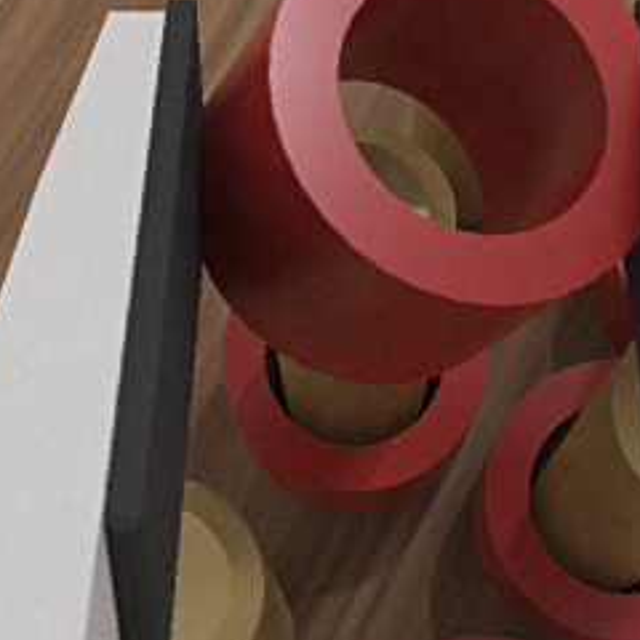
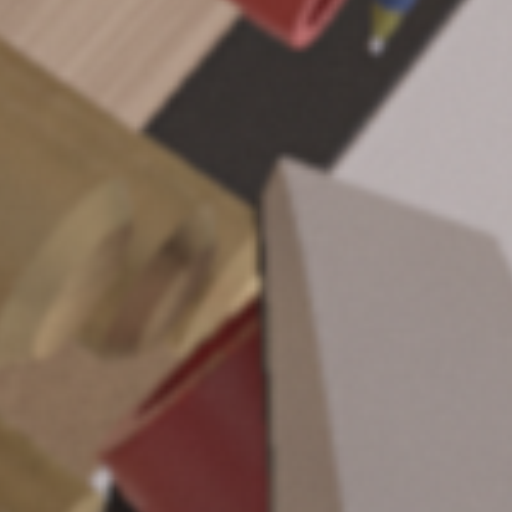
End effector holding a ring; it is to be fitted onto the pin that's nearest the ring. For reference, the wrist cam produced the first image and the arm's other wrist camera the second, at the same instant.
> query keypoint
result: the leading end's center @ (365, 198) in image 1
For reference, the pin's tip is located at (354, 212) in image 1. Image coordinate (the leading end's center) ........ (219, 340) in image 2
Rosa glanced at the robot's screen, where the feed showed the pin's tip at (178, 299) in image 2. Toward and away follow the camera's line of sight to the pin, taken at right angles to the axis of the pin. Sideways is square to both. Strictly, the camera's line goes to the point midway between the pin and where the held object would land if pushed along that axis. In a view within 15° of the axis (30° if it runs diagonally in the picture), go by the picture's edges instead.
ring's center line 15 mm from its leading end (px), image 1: (451, 117)
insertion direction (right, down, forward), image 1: [0.00, 0.39, 0.92]
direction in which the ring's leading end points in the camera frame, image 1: [-0.33, 0.43, 0.84]
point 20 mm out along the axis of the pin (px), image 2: (403, 460)
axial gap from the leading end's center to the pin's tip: 4.2 mm
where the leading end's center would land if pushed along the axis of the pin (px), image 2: (173, 307)
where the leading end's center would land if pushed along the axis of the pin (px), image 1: (365, 215)
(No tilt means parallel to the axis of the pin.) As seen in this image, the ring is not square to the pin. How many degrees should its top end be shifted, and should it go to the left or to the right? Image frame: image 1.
19 degrees, to the left
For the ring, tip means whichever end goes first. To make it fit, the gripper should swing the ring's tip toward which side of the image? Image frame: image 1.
Right
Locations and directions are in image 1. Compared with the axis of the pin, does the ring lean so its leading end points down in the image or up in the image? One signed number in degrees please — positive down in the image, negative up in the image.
+4
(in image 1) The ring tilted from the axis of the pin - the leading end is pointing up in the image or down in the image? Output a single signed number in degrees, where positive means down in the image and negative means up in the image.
+4
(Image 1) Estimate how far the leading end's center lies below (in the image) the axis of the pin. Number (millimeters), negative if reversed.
+0.2
